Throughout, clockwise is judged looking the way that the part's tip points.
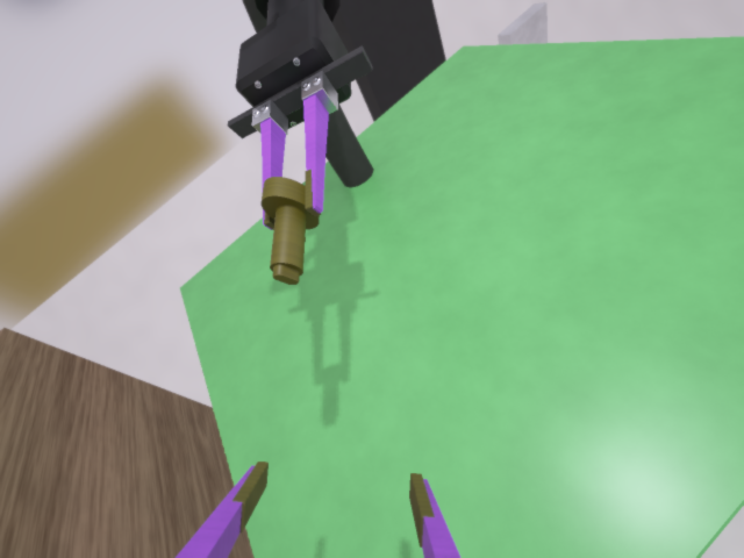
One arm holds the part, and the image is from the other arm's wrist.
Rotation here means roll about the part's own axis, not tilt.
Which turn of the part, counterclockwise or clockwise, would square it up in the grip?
counterclockwise
